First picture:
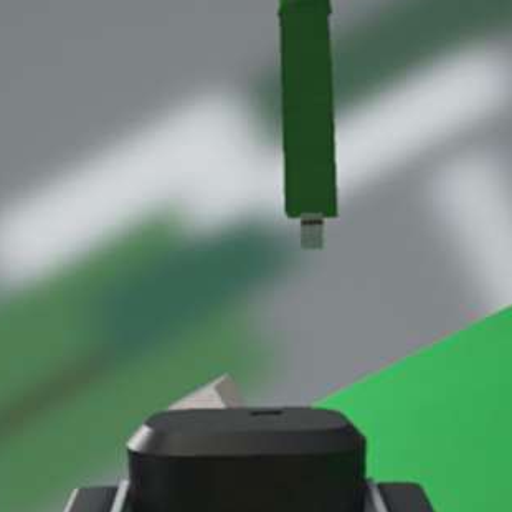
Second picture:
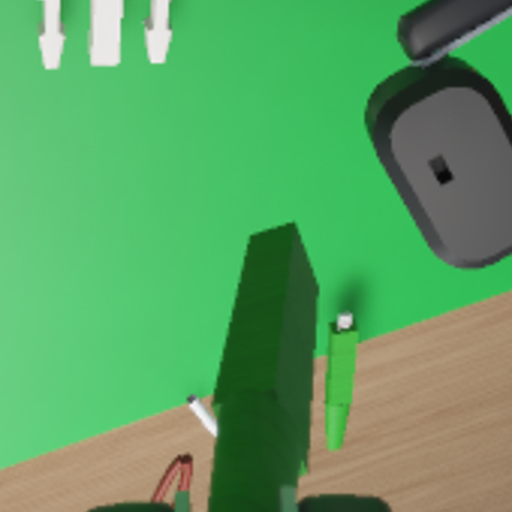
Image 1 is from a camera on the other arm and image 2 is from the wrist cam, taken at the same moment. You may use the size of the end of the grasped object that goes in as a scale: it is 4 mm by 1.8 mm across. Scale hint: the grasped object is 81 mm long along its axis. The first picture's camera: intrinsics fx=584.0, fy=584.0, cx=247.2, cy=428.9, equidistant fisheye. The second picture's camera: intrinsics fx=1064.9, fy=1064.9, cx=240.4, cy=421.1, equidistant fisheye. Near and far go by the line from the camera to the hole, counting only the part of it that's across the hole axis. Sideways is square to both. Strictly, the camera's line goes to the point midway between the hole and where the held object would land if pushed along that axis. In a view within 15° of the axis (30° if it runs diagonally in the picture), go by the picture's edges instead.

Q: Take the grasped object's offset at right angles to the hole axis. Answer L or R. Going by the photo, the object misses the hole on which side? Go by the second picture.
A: L

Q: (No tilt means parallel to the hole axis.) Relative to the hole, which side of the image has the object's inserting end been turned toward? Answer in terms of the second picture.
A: Right

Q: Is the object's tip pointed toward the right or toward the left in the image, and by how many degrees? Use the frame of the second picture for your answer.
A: Toward the right, 4.6°

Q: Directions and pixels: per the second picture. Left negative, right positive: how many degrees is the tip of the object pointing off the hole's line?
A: 4.6°
